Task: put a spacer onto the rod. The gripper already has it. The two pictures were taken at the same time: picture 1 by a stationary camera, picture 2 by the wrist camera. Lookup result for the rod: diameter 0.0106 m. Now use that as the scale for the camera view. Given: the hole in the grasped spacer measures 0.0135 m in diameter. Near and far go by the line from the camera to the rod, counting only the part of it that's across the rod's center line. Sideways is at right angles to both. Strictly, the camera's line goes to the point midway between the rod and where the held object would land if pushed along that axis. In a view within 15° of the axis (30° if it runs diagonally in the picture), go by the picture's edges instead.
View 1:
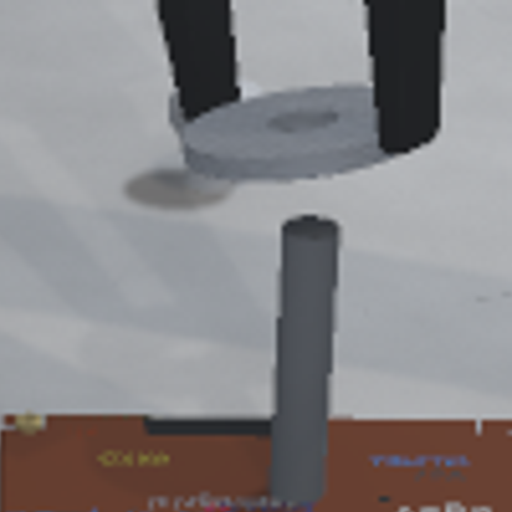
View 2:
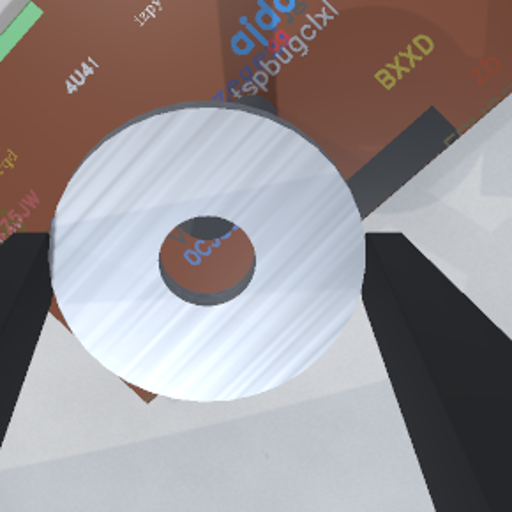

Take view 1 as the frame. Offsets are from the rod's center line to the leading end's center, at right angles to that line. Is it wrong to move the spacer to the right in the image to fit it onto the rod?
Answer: No
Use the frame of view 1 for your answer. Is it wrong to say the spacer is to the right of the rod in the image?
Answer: Yes
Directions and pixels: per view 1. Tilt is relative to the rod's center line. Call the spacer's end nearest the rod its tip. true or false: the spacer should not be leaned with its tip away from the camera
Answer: false
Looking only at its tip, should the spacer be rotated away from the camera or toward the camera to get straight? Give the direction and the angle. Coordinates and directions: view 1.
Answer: Away from the camera, 6°
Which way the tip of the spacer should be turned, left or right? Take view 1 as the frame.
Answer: It should be turned to the left.
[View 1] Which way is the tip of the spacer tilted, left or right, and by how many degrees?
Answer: Right, 9 degrees
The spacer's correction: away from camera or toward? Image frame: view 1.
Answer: Toward the camera.
